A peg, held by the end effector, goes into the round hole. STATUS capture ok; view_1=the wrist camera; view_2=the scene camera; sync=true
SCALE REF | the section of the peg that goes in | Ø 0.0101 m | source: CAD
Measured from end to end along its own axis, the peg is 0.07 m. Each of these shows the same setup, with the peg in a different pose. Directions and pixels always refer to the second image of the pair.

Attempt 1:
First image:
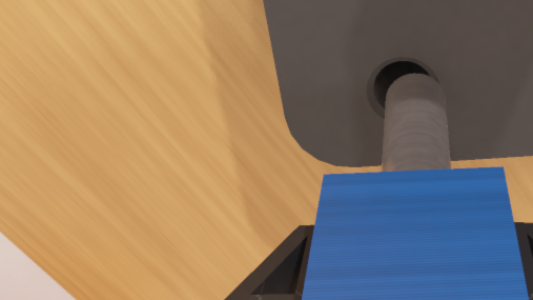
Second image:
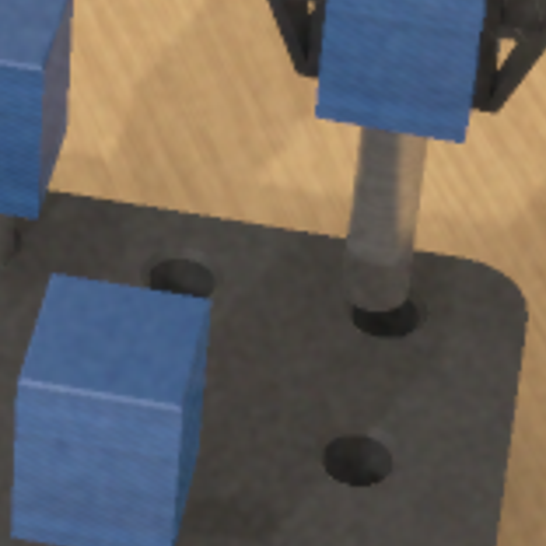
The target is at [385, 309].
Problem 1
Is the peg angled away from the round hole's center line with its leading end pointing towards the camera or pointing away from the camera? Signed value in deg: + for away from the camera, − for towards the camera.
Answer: 0
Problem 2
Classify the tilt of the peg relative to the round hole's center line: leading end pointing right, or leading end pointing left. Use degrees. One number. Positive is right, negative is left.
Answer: 0
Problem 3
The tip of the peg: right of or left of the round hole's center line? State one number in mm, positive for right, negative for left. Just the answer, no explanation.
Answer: -2.1
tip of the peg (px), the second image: [373, 295]
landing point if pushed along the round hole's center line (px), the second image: [372, 306]
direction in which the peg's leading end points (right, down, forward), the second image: [-0.05, 0.80, 0.60]

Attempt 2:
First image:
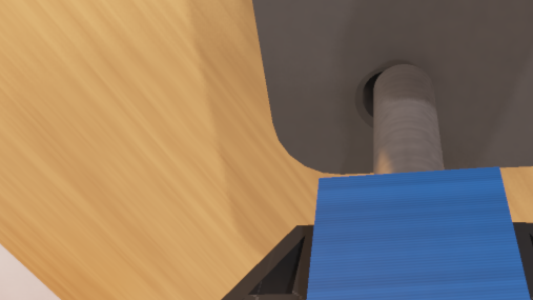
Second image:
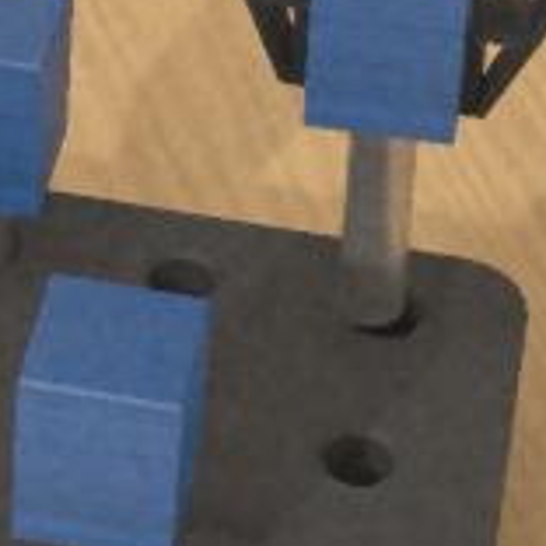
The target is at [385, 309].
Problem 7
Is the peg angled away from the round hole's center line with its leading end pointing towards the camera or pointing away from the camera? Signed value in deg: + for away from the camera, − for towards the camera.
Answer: -3
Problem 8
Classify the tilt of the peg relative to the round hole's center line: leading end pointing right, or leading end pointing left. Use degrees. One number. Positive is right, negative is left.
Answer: 2
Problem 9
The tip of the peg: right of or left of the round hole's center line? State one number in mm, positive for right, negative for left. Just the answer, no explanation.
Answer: -2.4
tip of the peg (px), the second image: [369, 311]
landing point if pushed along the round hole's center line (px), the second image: [368, 321]
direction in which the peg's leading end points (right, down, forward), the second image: [-0.03, 0.83, 0.56]

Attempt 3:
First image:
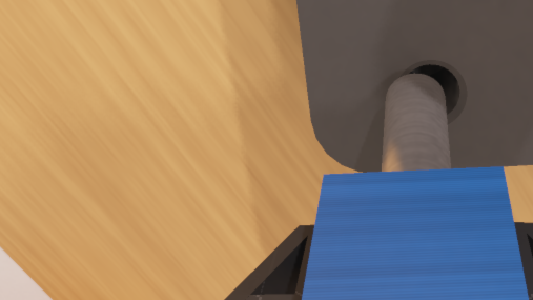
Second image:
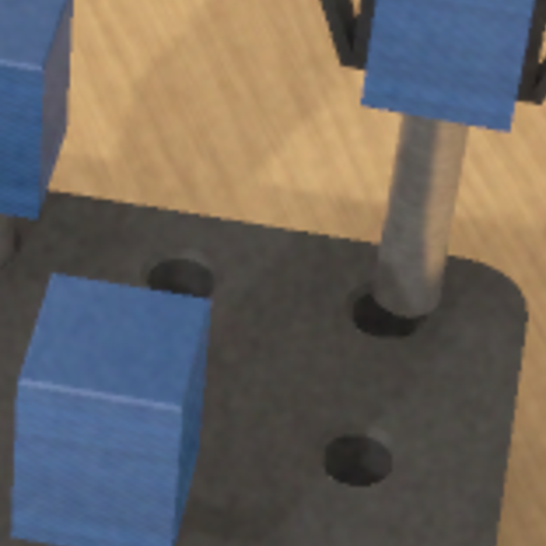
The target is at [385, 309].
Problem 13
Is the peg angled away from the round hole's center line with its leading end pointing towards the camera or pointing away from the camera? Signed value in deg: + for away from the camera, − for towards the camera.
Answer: -5
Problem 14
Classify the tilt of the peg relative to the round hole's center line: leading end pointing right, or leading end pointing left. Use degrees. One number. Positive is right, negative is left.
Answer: -2
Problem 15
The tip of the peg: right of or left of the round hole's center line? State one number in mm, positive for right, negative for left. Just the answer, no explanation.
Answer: 2.6
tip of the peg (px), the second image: [404, 302]
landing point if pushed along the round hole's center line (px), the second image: [402, 316]
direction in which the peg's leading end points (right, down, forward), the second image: [-0.09, 0.84, 0.53]

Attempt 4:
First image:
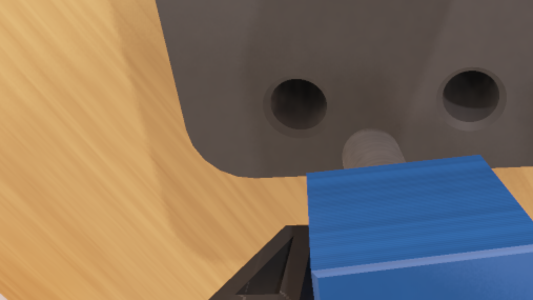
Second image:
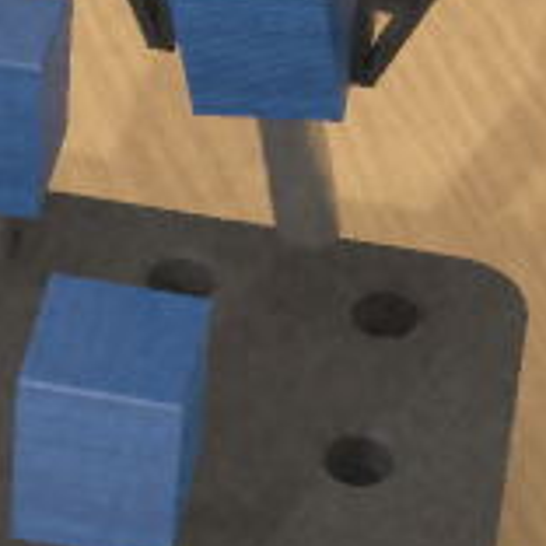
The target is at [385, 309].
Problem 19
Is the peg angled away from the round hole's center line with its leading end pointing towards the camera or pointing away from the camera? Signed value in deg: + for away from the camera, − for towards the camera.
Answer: 13
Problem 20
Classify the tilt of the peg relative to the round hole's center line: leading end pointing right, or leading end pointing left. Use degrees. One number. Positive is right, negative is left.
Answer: 10
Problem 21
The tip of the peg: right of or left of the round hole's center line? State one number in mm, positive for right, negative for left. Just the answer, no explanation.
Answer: -12.9
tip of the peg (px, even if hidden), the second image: [309, 230]
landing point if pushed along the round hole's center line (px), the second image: [305, 272]
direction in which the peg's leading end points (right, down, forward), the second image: [0.14, 0.65, 0.74]

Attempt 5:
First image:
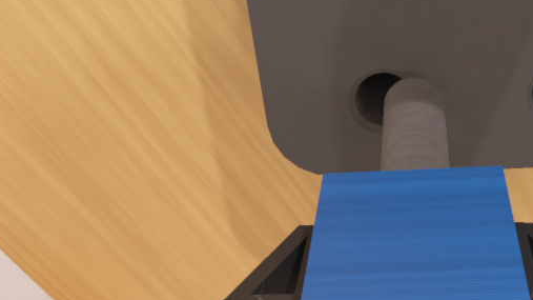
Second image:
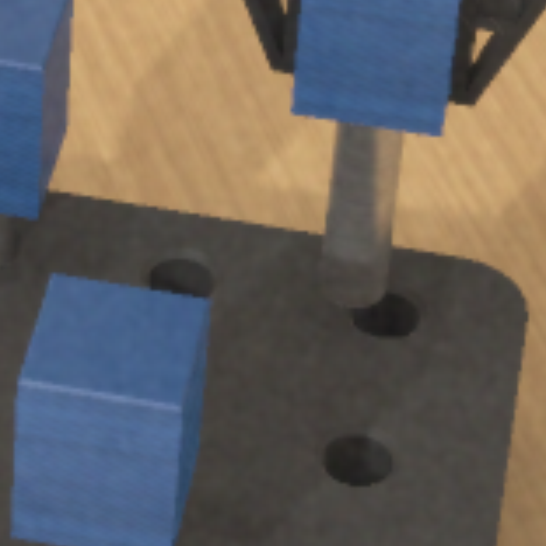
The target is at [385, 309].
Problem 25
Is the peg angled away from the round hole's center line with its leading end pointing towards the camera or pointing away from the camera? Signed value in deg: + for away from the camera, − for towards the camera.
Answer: 0
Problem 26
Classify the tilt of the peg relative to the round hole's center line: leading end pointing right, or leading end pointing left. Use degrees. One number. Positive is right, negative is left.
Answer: 0
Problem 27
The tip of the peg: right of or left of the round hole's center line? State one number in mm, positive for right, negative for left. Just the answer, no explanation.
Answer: -5.5
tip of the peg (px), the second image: [351, 291]
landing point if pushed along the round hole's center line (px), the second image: [349, 311]
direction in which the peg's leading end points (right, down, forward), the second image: [-0.05, 0.80, 0.60]
